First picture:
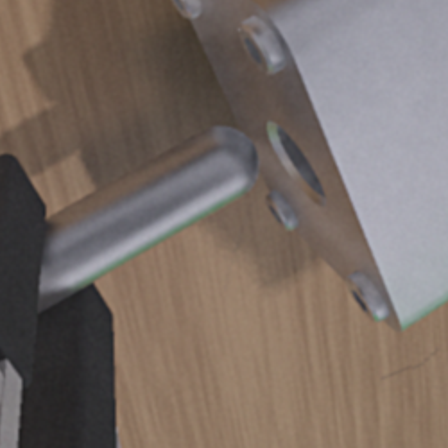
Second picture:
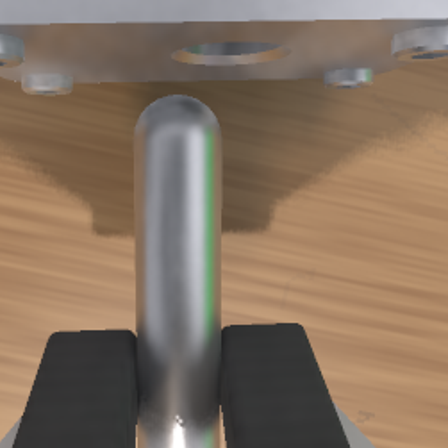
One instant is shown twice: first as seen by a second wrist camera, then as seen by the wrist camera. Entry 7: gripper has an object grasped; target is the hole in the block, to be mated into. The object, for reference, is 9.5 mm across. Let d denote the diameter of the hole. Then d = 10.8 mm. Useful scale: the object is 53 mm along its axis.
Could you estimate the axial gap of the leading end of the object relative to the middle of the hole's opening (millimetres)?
4.1 mm
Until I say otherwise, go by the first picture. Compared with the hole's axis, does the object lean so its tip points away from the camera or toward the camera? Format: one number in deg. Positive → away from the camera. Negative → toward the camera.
0
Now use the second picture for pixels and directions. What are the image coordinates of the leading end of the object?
(177, 95)
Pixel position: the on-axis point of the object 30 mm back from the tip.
(178, 367)
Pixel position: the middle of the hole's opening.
(230, 54)
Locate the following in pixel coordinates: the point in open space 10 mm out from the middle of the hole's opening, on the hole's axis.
(232, 150)
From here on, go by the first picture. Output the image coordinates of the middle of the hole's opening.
(295, 163)
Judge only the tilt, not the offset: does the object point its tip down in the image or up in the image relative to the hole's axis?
Down
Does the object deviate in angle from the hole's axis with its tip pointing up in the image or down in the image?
Down
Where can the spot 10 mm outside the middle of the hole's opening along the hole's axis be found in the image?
(229, 203)
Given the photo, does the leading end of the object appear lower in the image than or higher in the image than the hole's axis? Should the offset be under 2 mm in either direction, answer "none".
Higher
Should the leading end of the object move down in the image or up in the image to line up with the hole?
Down
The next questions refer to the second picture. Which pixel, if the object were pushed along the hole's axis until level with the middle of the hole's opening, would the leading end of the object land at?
(176, 55)
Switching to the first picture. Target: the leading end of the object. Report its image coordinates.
(252, 145)
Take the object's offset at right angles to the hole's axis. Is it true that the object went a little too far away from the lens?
No
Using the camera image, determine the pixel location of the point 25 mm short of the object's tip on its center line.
(78, 244)
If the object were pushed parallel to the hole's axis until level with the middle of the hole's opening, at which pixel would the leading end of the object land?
(280, 129)
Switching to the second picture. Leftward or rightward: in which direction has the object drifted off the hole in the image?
Leftward
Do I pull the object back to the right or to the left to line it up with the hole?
right
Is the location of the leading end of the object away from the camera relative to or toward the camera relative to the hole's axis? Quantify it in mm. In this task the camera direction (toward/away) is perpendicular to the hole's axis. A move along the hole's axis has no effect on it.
Toward, 0.2 mm
